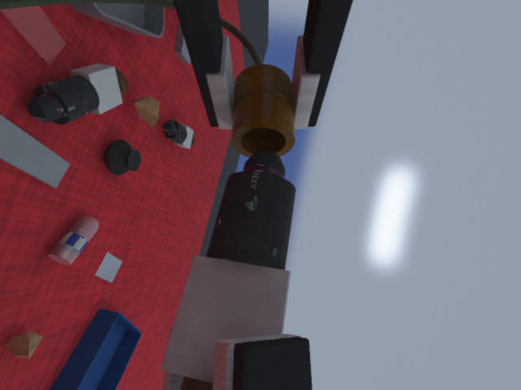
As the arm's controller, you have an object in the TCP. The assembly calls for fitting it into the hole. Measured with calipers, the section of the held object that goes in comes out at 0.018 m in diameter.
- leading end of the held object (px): (266, 159)
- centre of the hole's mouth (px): (263, 142)
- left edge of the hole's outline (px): (240, 142)
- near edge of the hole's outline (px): (262, 128)
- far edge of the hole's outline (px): (263, 155)
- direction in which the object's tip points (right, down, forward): [0.18, -0.89, 0.42]
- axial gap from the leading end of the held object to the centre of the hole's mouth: 7.7 mm
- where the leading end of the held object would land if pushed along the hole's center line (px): (266, 144)
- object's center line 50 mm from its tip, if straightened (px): (267, 278)
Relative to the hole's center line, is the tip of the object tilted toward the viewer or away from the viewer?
away
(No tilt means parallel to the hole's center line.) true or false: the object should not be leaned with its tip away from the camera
true
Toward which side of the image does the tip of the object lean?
Right
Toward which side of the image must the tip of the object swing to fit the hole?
Left
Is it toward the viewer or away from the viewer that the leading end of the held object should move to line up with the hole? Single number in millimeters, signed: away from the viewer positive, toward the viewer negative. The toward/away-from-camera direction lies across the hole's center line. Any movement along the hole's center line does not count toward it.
-1.7
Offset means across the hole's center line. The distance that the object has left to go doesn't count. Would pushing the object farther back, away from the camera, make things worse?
Yes
